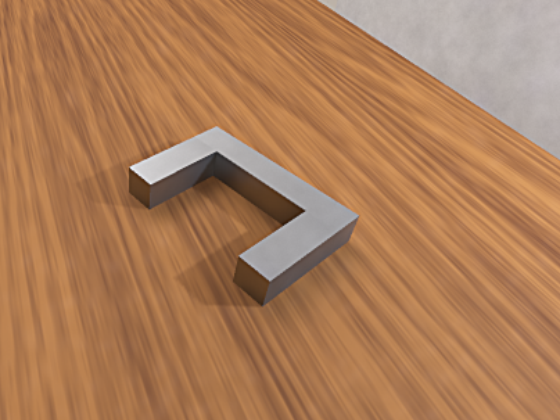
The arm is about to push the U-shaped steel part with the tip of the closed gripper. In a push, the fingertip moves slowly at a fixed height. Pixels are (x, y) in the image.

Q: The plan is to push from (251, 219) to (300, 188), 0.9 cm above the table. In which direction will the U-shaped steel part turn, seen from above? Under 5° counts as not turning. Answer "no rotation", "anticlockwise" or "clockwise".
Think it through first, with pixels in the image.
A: In the image, it goes mostly right.
The center of mass is at (246, 197). Projected to the push's height, it's at (245, 201).
The push's line passes below the center of mass.
Pushing right, below the center of mass, turns it counterclockwise.
Answer: anticlockwise
